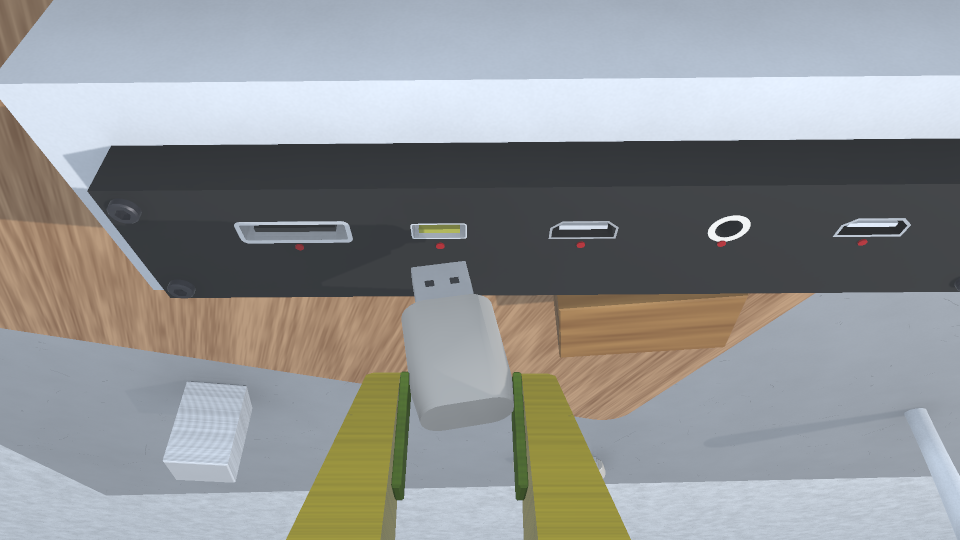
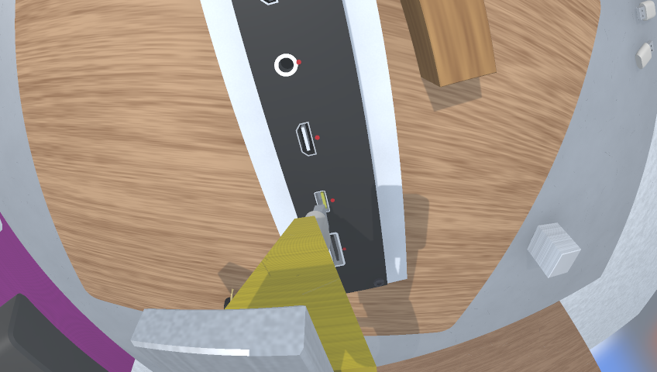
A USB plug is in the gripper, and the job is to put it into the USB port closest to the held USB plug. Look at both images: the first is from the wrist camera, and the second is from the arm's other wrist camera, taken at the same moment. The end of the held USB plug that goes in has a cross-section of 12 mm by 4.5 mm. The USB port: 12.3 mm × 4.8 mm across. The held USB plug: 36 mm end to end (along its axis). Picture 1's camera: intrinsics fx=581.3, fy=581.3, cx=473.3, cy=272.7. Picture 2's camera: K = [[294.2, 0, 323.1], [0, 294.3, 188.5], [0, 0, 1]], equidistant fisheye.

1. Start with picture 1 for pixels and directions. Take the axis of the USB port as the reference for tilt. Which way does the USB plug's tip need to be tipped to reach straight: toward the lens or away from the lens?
Toward the lens, by 10°.
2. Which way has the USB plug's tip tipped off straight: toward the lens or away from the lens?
Away from the lens, by 10°.
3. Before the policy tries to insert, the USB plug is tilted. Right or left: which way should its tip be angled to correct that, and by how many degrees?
Right, 10 degrees
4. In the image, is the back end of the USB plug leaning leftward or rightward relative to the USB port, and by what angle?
Rightward, 10°
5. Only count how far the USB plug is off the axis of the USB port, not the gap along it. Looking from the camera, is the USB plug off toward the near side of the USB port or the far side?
Near side
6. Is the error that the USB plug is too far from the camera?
No
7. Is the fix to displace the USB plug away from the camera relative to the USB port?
Yes
